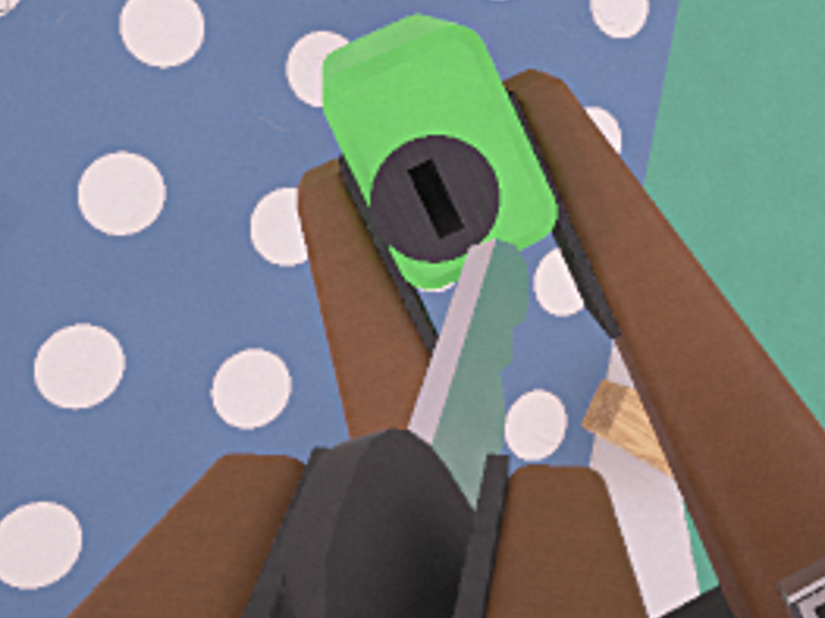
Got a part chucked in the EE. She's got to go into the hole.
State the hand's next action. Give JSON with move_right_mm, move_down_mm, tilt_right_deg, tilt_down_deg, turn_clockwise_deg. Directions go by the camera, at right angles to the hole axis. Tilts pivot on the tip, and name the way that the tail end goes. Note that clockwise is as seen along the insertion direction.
{"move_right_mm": -3.9, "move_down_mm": -1.0, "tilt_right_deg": 17, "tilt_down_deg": -22, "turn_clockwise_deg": 1}
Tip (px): (509, 259)
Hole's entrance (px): (435, 199)
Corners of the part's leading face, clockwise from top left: (490, 252), (515, 244), (527, 266), (502, 274)
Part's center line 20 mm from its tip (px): (464, 412)
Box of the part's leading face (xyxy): [490, 244, 527, 274]
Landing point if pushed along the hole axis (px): (472, 207)
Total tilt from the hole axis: 28.2°
